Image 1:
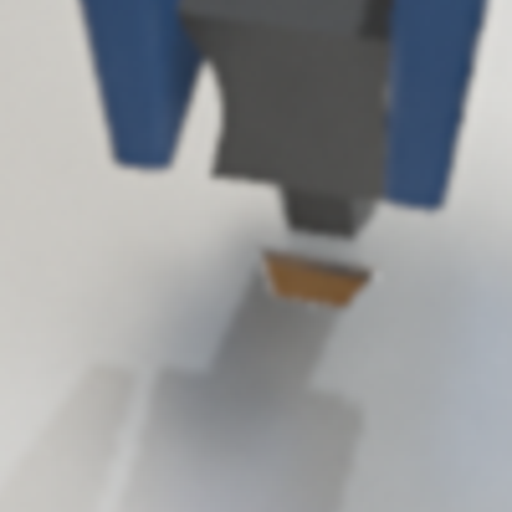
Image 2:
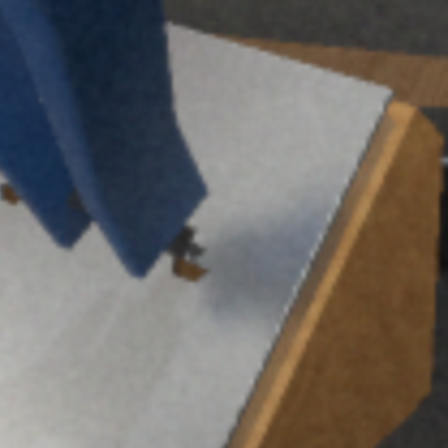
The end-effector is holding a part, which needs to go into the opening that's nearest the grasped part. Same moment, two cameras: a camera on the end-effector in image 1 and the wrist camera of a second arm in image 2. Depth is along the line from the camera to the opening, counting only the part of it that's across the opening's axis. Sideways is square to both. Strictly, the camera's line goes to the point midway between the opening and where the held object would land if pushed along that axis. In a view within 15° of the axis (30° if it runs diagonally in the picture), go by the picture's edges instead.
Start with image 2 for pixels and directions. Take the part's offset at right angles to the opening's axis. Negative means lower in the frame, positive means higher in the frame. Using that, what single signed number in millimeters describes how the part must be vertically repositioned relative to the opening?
-4 mm
